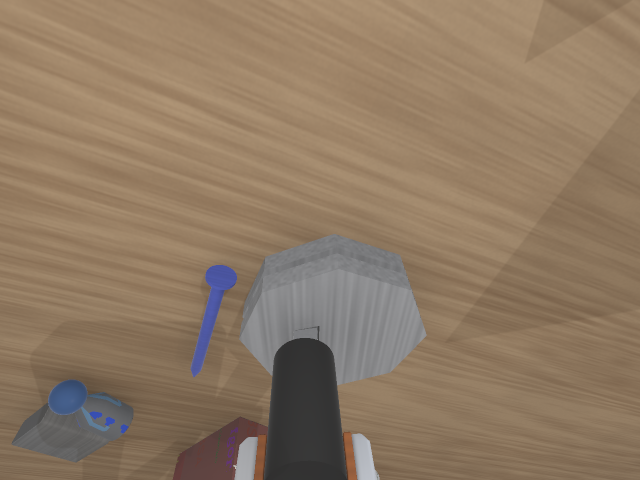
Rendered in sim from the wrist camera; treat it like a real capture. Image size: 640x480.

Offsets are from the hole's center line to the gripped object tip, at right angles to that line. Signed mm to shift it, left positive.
-1.0 mm

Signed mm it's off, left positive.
1.0 mm

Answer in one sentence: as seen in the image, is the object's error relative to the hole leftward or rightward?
Its error is leftward.

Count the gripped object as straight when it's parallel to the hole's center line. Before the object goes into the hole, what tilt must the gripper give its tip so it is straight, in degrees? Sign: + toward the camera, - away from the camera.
+11°

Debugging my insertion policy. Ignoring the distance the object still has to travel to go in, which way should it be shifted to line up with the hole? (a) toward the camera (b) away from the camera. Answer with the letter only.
b

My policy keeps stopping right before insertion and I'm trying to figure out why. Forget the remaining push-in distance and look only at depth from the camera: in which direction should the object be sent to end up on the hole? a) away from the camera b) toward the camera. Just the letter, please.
a

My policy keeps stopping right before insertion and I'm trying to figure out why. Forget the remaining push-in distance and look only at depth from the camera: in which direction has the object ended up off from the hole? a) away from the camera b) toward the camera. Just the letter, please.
b

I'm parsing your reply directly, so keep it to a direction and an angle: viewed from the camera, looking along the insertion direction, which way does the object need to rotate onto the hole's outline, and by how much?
counterclockwise 6°

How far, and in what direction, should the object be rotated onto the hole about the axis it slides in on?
6 degrees counterclockwise
